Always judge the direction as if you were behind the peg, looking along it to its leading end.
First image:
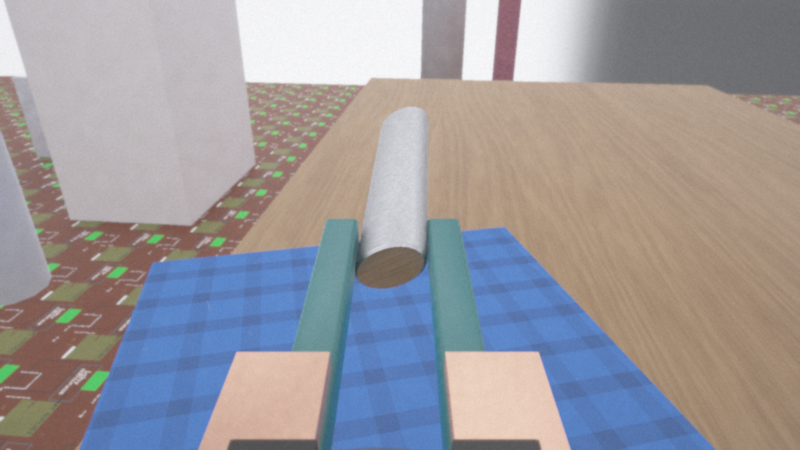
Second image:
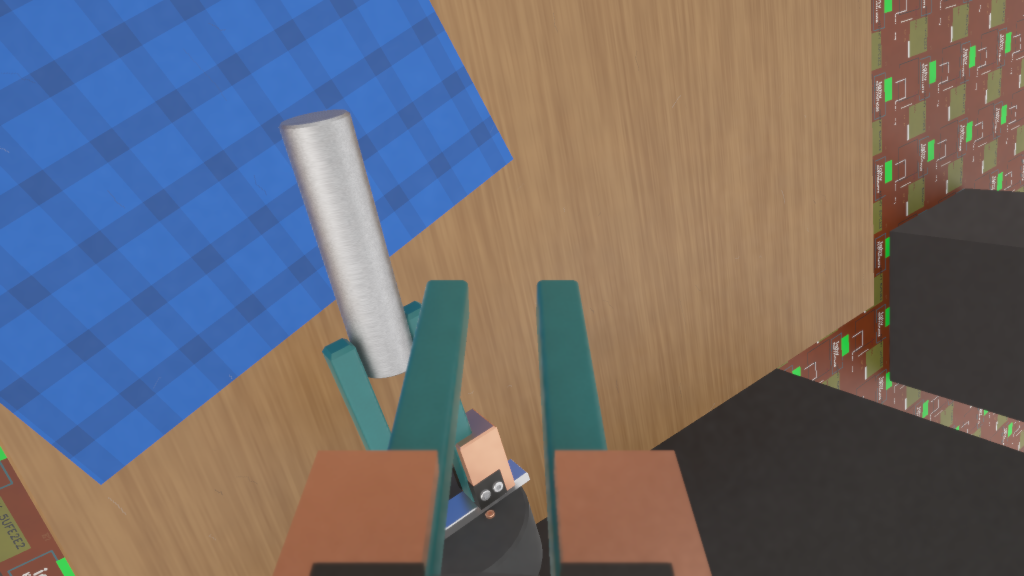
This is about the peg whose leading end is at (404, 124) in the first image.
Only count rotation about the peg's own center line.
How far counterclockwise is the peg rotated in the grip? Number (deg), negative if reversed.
30
